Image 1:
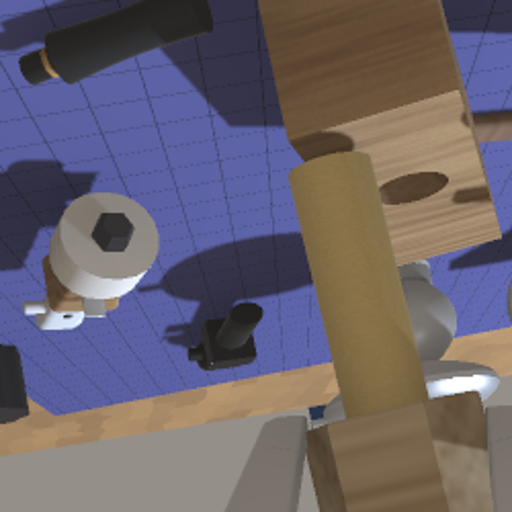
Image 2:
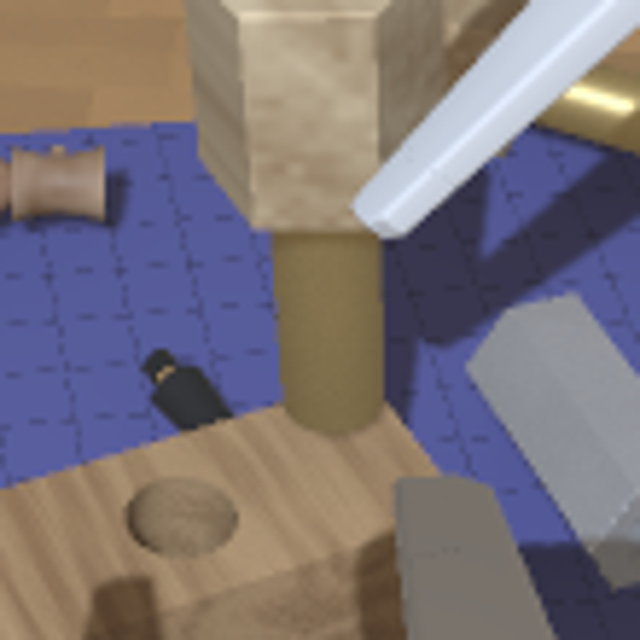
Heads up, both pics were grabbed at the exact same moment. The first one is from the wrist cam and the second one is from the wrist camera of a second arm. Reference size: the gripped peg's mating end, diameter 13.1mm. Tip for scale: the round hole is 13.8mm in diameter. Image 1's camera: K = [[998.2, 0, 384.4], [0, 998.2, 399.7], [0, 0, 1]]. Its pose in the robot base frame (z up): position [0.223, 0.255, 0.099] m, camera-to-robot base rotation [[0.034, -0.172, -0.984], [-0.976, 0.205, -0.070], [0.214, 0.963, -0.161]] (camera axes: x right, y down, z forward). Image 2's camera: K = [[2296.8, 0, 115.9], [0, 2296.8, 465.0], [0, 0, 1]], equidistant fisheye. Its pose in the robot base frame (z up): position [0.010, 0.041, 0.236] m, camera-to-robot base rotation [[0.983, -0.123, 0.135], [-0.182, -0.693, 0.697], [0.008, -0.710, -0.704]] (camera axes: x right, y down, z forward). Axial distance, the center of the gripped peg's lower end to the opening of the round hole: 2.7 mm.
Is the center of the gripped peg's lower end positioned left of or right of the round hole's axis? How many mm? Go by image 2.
Right, 17.8 mm
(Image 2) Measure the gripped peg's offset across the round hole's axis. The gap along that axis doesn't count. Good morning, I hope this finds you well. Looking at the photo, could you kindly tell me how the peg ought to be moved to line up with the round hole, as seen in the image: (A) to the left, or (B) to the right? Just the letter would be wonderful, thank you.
A
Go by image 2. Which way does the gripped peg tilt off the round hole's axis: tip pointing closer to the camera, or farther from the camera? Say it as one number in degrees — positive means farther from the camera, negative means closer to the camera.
3
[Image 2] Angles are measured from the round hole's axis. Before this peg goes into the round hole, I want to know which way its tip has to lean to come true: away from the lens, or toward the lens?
Toward the lens
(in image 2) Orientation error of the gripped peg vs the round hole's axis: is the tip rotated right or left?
Right
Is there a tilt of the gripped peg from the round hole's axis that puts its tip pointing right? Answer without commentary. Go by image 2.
Yes
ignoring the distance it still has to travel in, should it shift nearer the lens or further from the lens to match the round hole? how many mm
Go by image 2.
nearer the lens, 20.5 mm
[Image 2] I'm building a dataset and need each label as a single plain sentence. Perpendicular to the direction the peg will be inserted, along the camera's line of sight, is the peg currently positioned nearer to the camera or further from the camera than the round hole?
It is positioned further from the camera.
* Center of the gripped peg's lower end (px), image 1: [329, 167]
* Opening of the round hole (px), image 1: [410, 188]
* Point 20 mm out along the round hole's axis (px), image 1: [435, 294]
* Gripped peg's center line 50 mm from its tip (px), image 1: [405, 482]
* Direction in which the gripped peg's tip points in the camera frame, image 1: [-0.23, -0.97, 0.05]
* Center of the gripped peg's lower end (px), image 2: [333, 396]
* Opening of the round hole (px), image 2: [181, 516]
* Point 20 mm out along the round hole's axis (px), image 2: [186, 396]
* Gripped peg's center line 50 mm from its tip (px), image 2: [318, 86]
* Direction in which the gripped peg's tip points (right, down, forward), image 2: [0.10, 0.67, 0.73]
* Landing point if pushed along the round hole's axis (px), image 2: [331, 411]
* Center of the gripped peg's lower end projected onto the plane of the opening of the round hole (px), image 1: [325, 151]
